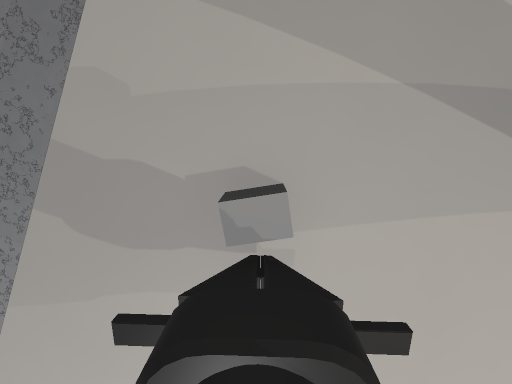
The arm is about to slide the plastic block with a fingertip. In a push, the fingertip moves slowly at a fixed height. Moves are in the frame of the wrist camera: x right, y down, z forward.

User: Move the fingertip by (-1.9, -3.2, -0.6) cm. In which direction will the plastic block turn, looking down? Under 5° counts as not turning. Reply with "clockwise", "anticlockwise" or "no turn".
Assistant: clockwise

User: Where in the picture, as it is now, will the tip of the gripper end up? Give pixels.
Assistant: (233, 217)

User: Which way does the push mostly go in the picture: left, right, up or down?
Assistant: up
